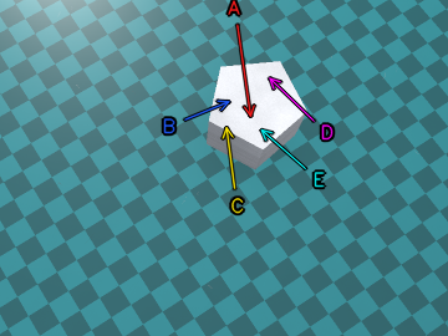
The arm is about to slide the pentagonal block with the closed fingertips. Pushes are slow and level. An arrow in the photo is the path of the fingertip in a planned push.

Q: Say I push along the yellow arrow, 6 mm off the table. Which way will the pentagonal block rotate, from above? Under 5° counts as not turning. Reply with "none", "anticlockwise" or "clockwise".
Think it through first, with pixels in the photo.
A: The push goes from (234, 188) to (226, 127).
In the photo, it goes mostly up.
The center of mass is at (252, 114). Projected to the push's height, it's at (249, 122).
The push's line passes left of the center of mass.
Pushing up, left of the center of mass, turns it clockwise.
Answer: clockwise
